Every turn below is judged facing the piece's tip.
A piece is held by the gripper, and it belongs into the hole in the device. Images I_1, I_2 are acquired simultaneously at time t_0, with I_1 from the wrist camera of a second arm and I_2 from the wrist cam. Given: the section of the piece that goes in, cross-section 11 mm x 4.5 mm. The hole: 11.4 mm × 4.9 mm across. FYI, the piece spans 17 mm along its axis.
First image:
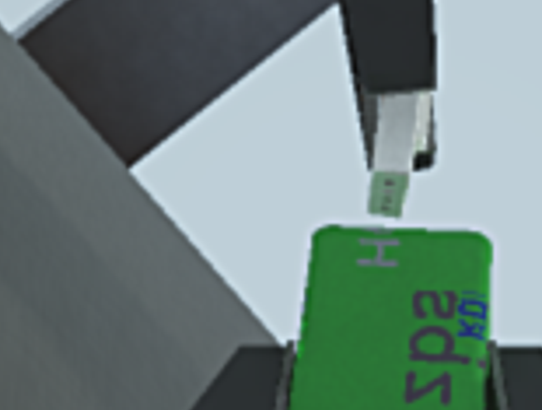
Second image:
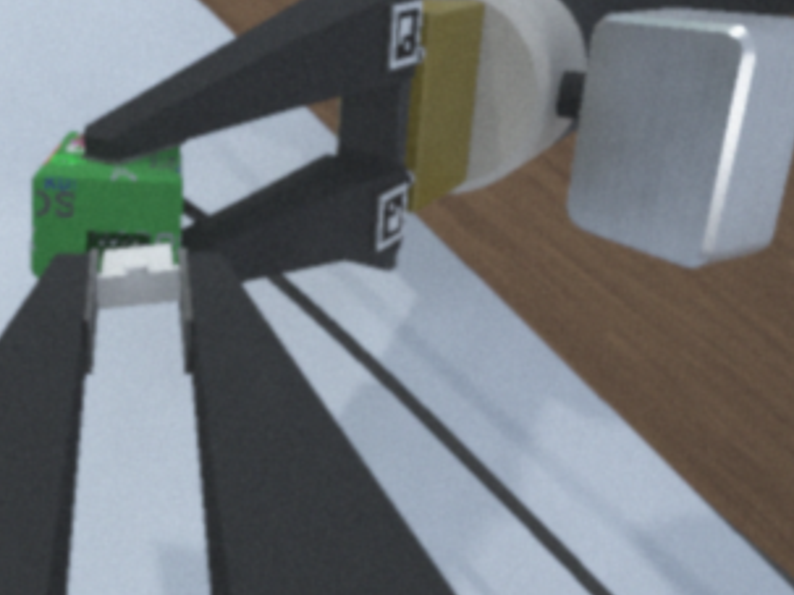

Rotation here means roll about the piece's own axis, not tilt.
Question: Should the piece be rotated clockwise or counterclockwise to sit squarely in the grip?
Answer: Counterclockwise
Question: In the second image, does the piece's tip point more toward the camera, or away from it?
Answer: Away
